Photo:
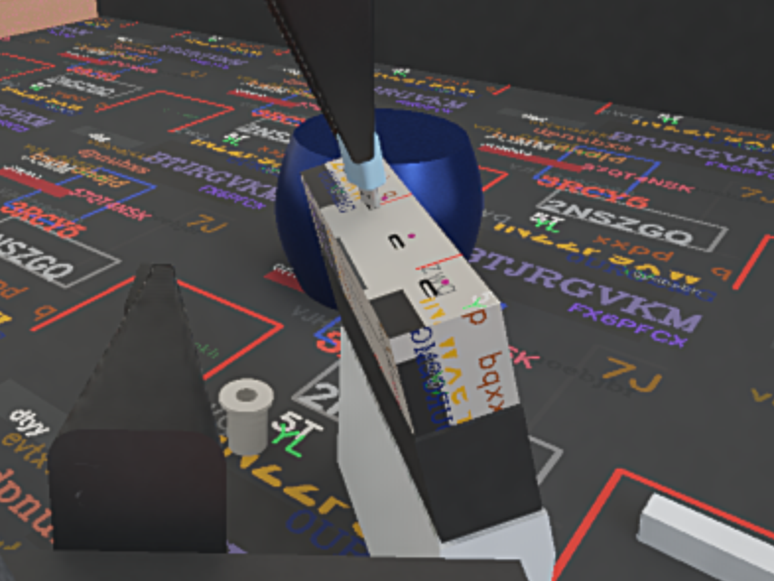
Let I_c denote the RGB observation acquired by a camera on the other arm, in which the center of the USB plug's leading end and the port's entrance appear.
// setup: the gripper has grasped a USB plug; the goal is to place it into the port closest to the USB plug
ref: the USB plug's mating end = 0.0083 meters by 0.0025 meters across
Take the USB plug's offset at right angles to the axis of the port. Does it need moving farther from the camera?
Yes.

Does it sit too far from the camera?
No.
